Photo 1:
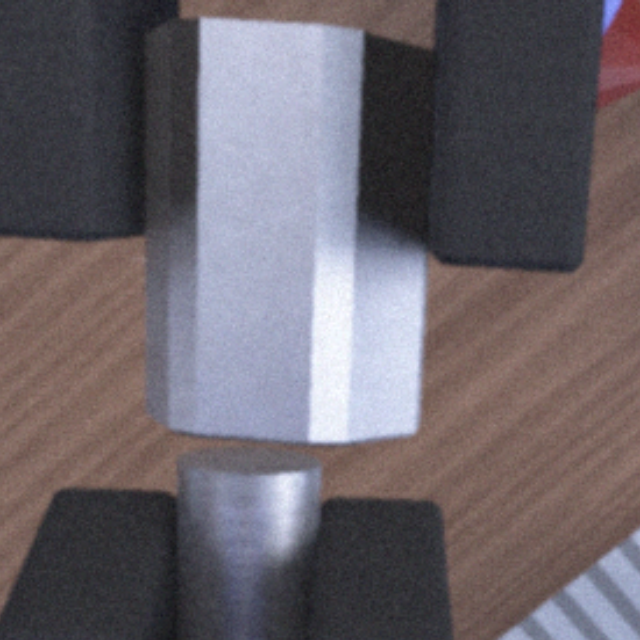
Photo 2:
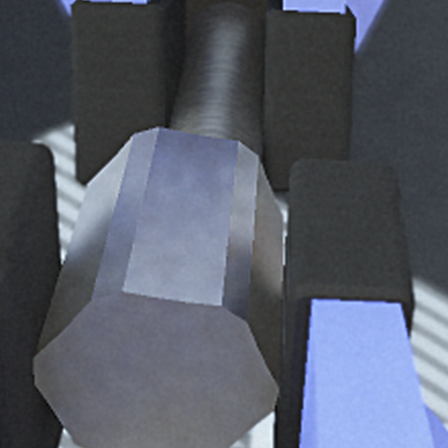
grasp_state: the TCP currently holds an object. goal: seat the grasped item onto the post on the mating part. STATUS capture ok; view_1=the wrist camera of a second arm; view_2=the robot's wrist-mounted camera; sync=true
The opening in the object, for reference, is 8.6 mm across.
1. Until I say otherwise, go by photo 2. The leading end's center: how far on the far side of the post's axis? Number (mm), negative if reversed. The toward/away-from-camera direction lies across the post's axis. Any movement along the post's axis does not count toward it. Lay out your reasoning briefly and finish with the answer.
Photo 2: leading end at (186, 209), post at (209, 183)
Photo 1: leading end at (283, 424), post at (249, 460)
Let g be the gap along the axis, d the offset away from photo 2's camera, and s the offset to the right in photo 2
s ≈ -1.6 mm
In photo 2 it looks 2.4 mm out along the axis: 0.52 g + 0.85 d + 0.01 s = 2.4
In photo 1 it looks 2.2 mm out along the axis: 0.98 g + 0.19 d + 0.04 s = 2.2
Solving: g = 2.0 mm, d = 1.6 mm
Final answer: +1.6
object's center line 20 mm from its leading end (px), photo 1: (293, 65)
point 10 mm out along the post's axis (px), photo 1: (252, 285)
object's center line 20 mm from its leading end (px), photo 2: (159, 374)
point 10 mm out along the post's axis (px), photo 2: (200, 251)
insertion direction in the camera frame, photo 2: [-0.09, -0.55, 0.83]
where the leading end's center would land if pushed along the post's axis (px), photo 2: (188, 196)
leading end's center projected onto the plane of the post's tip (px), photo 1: (282, 457)
